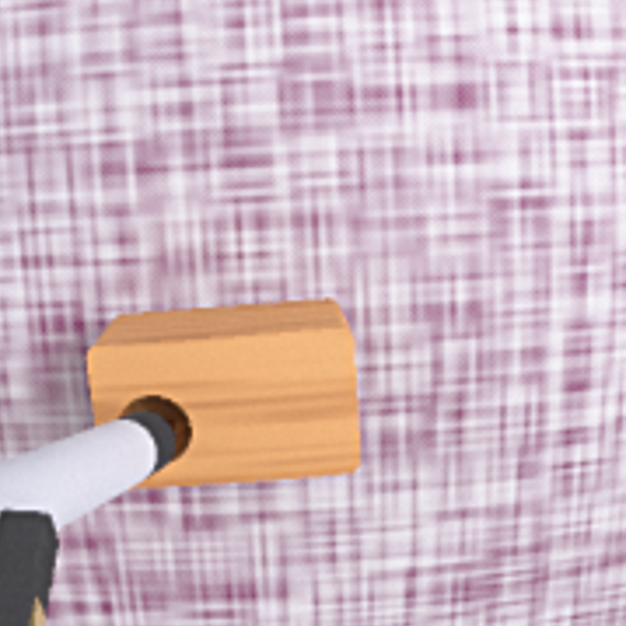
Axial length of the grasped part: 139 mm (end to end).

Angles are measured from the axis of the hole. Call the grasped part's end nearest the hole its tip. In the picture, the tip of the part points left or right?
right
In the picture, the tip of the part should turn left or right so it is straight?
left
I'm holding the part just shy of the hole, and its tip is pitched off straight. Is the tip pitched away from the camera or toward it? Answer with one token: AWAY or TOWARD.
AWAY
